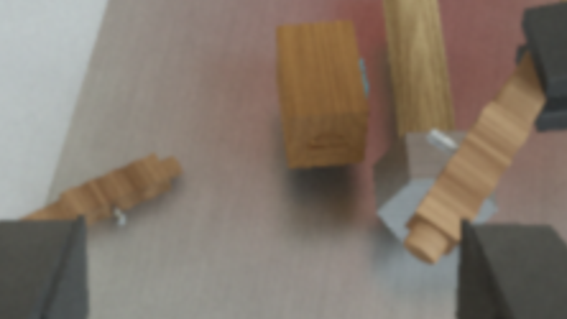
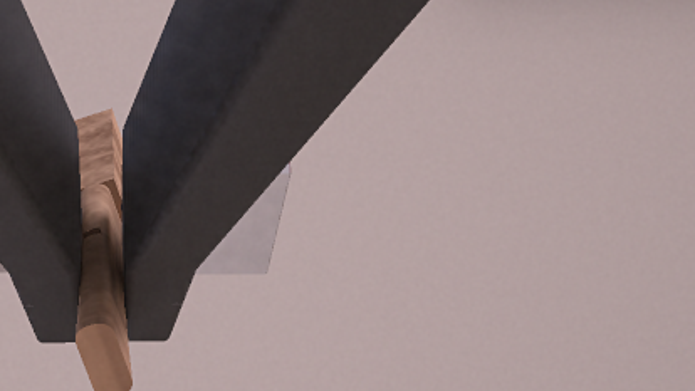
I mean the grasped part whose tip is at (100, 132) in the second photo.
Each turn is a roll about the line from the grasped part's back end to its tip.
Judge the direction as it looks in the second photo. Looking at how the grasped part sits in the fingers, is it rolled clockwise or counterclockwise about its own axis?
counterclockwise
